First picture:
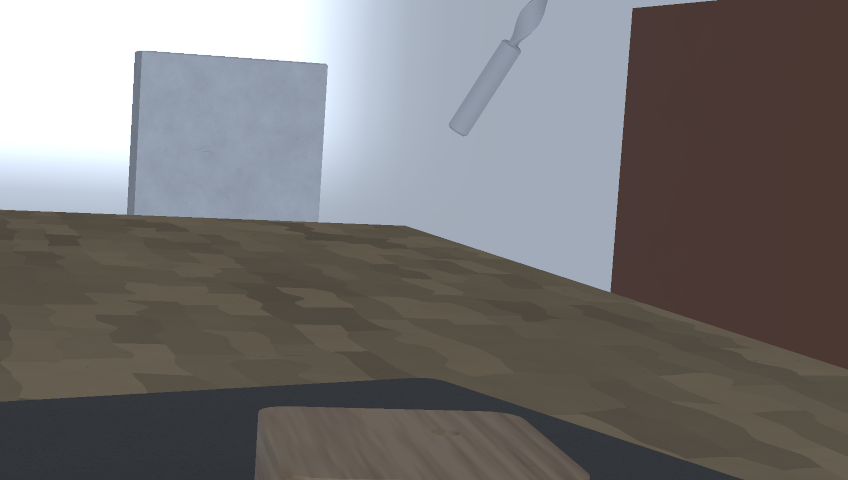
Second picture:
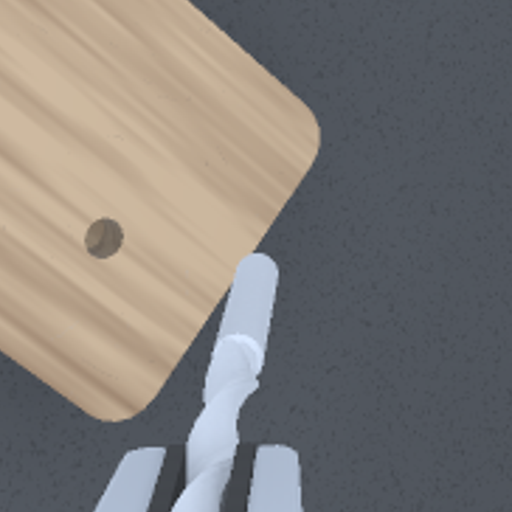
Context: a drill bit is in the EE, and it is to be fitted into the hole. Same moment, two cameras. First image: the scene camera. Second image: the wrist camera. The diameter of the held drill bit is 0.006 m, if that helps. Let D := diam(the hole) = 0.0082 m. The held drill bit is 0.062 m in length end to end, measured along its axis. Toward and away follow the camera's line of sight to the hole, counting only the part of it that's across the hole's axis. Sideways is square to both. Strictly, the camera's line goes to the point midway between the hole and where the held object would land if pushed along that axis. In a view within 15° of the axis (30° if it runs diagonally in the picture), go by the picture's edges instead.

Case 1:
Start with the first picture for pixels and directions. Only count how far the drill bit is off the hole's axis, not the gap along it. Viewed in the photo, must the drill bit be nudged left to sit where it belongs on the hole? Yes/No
No
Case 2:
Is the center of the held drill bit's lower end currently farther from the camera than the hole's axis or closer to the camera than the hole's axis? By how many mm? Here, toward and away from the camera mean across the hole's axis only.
closer, 4 mm
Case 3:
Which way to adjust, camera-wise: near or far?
Far.
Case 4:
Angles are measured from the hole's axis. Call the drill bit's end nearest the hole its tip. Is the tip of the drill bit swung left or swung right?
It's swung left.
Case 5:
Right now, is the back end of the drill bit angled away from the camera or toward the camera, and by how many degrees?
Toward the camera, 9 degrees
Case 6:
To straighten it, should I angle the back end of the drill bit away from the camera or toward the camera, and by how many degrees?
Away from the camera, 9 degrees
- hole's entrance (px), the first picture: (445, 432)
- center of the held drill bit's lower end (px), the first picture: (456, 131)
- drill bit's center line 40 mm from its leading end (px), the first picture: (537, 5)
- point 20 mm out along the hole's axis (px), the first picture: (450, 361)
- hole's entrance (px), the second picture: (104, 238)
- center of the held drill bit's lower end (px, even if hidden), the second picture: (257, 272)
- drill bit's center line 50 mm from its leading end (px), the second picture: (212, 467)
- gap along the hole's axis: 84 mm
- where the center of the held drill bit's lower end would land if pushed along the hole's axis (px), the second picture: (101, 213)
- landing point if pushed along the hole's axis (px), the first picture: (436, 435)
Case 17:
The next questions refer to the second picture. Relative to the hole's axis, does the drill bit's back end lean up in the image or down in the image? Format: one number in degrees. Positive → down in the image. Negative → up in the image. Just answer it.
21
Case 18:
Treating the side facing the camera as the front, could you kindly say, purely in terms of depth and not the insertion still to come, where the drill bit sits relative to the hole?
In front of it
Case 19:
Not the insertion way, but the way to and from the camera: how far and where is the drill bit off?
3 mm too close to the camera
